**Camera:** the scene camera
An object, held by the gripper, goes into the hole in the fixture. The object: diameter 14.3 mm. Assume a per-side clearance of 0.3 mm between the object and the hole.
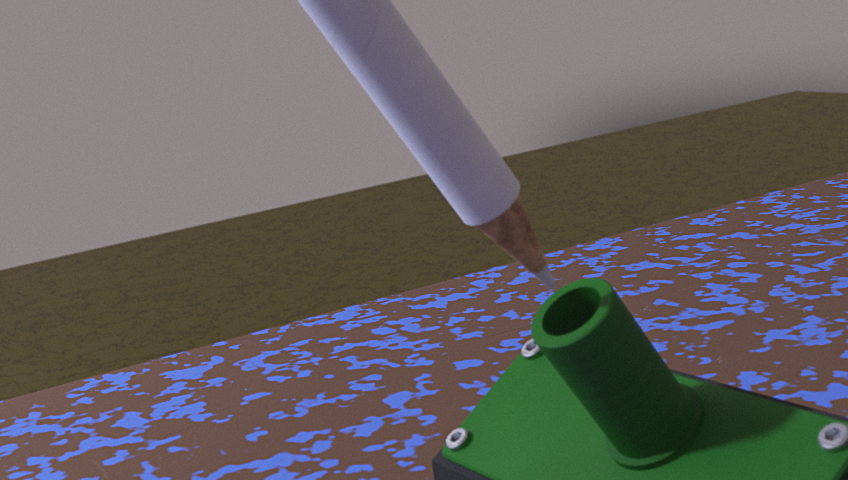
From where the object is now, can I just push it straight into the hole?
Yes. It's lined up and straight, so push it straight in.

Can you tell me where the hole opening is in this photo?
(570, 310)

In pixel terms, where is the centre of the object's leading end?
(553, 287)

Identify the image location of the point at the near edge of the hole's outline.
(582, 326)

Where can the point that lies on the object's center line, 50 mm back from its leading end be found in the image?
(429, 117)

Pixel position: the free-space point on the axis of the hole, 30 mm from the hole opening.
(501, 214)

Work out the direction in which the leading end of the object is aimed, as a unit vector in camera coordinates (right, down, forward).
[0.55, 0.70, 0.46]

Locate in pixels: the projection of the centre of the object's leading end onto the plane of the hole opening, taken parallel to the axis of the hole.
(570, 311)

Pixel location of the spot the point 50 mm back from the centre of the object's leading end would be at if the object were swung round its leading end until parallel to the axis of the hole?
(429, 117)
